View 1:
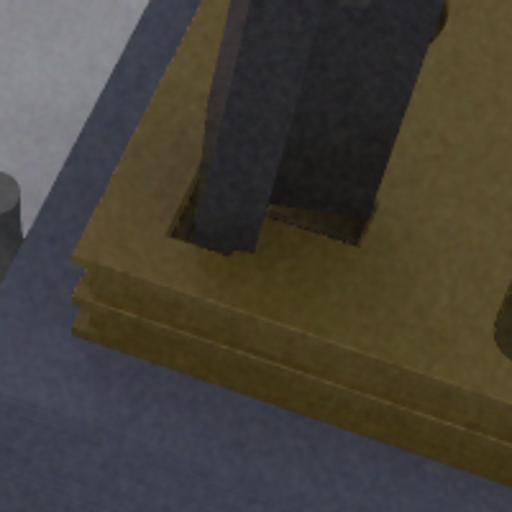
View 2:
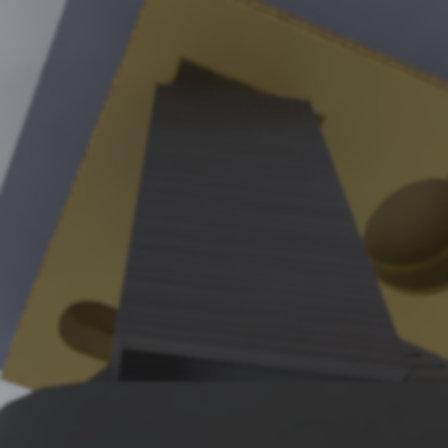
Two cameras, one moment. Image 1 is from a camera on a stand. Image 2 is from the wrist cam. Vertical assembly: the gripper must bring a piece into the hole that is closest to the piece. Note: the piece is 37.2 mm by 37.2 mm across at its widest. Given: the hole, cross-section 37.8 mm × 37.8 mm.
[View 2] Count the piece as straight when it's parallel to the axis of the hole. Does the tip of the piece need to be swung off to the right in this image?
No.

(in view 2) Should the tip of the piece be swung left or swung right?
It should be swung left.

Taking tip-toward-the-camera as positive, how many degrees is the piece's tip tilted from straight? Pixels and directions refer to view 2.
4 degrees

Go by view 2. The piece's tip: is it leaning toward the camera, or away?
toward

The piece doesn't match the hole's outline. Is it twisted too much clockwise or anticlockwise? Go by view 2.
anticlockwise
